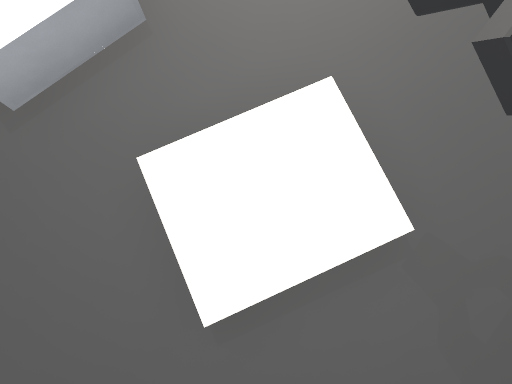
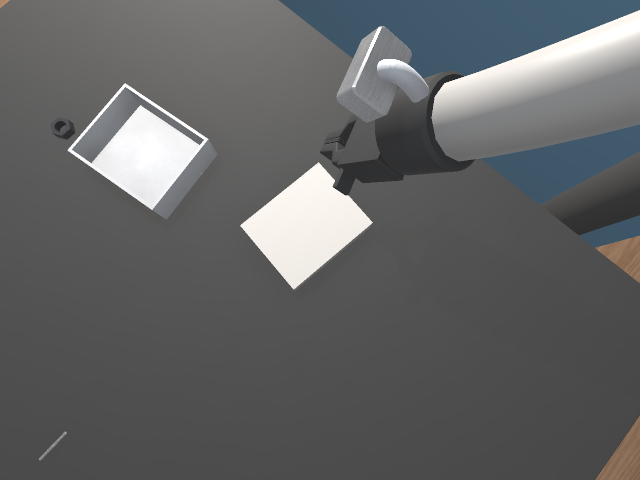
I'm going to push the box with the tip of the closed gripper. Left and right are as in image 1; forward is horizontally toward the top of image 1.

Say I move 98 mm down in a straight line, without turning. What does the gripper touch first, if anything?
Nothing
